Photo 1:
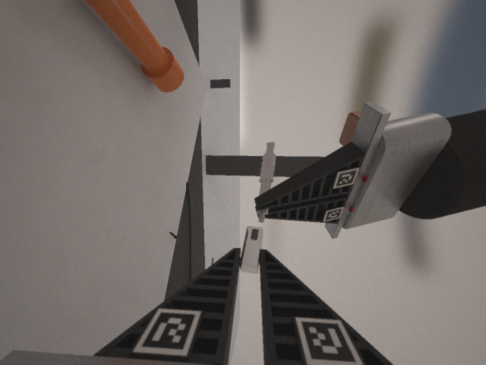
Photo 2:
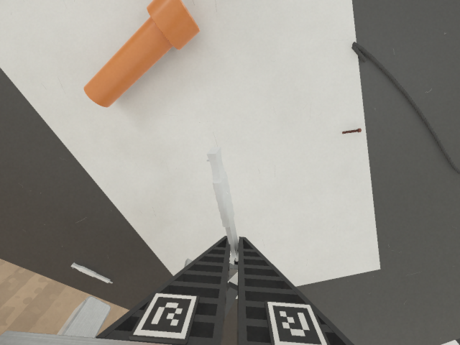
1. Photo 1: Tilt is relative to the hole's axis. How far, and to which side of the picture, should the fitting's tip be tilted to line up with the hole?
2° to the left

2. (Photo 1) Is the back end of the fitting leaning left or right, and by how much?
Left, 2°

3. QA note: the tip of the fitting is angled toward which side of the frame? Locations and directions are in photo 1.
Right

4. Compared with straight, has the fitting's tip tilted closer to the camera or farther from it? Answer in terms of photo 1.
Farther from the camera.

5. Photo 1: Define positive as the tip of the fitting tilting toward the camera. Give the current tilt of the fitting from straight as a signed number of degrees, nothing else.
-11

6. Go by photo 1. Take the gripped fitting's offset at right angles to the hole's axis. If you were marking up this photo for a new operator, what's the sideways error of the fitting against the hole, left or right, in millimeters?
Right, 3.0 mm
